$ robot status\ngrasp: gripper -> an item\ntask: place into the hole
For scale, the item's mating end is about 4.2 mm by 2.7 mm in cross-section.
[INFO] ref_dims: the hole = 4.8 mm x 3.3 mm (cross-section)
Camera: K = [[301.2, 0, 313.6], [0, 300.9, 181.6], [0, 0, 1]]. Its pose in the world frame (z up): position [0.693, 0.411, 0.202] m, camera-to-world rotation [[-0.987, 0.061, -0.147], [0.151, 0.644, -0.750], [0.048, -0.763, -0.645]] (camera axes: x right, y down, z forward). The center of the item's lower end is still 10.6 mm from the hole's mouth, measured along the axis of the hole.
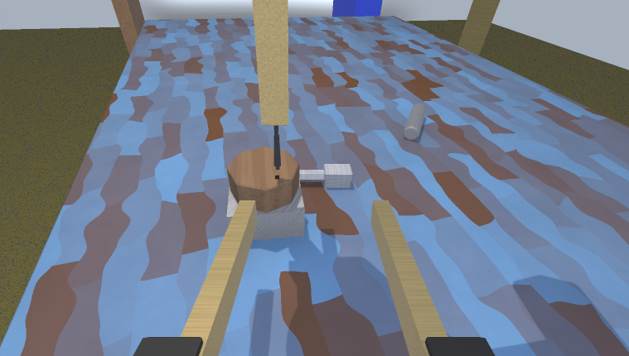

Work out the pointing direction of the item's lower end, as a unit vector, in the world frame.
[0.00, 0.00, -1.00]
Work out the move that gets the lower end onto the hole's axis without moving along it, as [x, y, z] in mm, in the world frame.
[0.6, -2.0, 0.0]
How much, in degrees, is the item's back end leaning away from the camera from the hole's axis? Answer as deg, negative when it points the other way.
0
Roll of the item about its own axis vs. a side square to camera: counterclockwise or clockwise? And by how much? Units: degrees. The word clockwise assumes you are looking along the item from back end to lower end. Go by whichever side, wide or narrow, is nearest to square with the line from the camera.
Unclear from this view: probably between 10° clockwise and 56° counterclockwise. I'd look again from closer, or from another side.
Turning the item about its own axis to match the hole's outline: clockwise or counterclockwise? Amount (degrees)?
Hard to tell from this view: somewhere between 13° clockwise and 53° counterclockwise. A closer look or another angle would help.
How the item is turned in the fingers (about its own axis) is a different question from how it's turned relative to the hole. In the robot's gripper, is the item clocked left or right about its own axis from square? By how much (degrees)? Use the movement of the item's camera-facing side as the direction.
Unclear from this view: somewhere between 13° left and 54° right. A closer look or another angle would help.
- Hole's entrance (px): [277, 177]
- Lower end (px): [277, 167]
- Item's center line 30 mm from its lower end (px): [276, 132]
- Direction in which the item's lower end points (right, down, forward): [-0.05, 0.76, 0.64]
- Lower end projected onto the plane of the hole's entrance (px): [278, 178]
